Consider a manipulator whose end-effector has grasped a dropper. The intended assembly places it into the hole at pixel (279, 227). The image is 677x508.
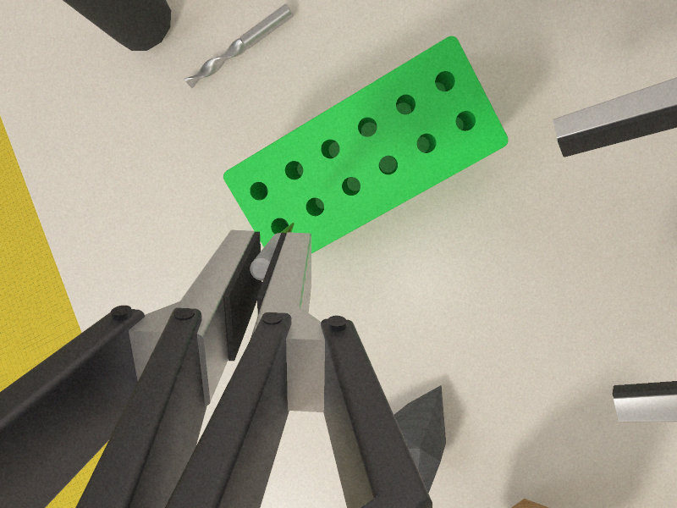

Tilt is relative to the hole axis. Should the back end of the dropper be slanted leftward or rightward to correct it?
It should be slanted leftward.
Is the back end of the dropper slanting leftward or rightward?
It slants rightward.
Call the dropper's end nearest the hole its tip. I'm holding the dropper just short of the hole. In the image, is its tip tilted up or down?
Up
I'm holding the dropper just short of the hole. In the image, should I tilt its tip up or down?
Down
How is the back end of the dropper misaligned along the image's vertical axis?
Tilted down
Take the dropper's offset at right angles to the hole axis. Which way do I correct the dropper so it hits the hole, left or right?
left
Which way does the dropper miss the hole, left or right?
right
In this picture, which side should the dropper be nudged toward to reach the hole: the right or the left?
It should be nudged toward the left.
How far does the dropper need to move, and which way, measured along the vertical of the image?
4.6 mm toward the bottom
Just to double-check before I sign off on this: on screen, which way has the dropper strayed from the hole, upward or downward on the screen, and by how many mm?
Upward, 4.6 mm
